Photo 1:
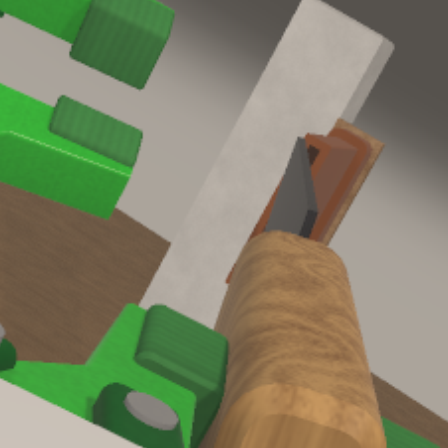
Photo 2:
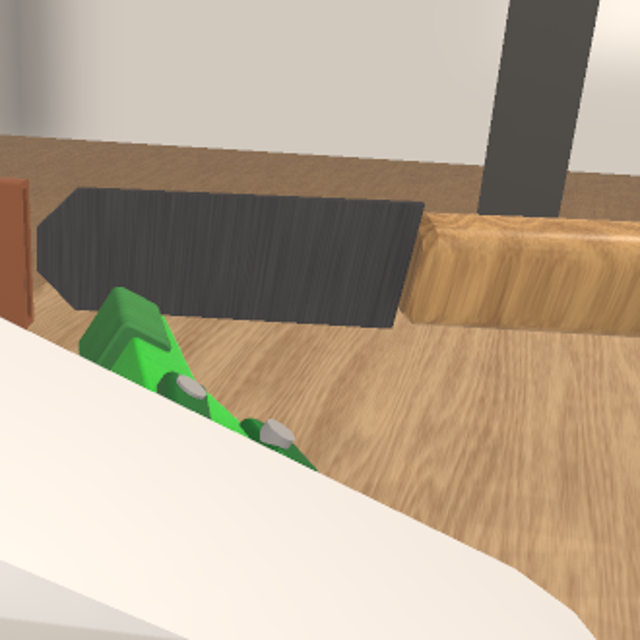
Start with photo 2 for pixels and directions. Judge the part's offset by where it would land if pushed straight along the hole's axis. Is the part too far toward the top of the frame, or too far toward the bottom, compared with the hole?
Too far toward the top

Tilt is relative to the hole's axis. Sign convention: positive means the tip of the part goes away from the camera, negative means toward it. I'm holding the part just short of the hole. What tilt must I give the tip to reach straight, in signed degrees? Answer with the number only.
13

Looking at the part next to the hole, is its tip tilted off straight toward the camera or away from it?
Its tip is tilted off toward the camera.

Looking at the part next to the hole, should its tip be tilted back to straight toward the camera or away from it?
Its tip should be tilted back away from the camera.

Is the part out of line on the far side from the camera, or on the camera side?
On the camera side, 1.5 mm.

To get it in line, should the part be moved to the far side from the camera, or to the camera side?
To the far side from the camera, 1.5 mm.
